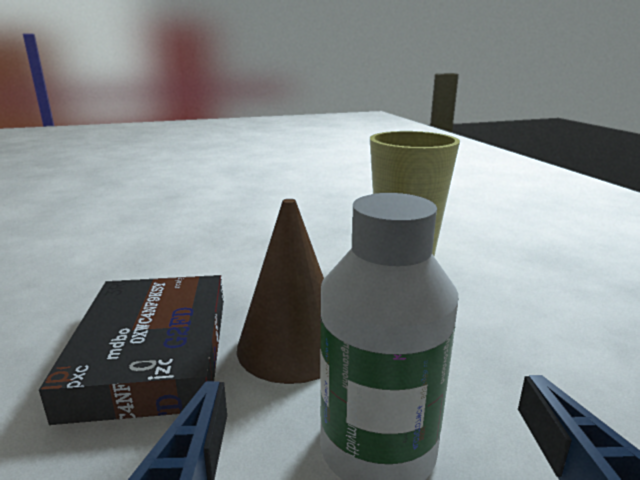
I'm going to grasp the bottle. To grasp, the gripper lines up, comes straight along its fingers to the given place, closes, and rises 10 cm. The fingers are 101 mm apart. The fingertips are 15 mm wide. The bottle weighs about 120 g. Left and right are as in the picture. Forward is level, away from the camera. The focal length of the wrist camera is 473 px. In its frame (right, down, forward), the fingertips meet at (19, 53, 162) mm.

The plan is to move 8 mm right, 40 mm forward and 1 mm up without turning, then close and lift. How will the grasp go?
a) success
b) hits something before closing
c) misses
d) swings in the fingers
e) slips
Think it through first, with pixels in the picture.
Open fingertips: (262, 330) and (503, 326)
Their height above the table: 46 mm
Way in: clear.
The fingers overlap it by 41 mm from their tips.
Width at the pads: 48 mm
Once gripped, the pads press on it head-on.
Weight: about 120 g
Center of mass: (384, 354)
The pads can hold that.
Answer: a

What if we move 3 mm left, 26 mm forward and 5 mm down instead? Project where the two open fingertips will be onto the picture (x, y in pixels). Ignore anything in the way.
(230, 362) and (485, 357)

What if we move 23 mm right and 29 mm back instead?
(290, 470) and (639, 461)

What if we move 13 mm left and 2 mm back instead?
(185, 402) and (484, 395)

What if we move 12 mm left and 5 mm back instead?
(187, 410) and (492, 403)
